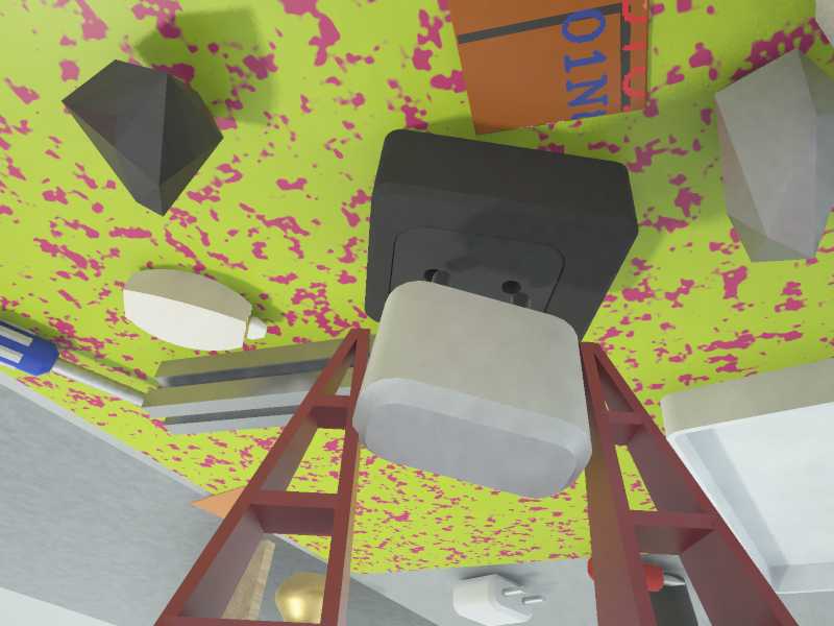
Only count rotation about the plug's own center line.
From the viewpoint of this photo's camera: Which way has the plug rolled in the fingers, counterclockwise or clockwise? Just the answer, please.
Clockwise
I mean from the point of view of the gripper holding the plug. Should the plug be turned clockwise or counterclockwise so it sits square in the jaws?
Counterclockwise
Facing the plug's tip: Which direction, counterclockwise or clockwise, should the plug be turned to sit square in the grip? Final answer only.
Clockwise
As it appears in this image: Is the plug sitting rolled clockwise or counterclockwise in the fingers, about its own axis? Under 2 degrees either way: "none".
Clockwise
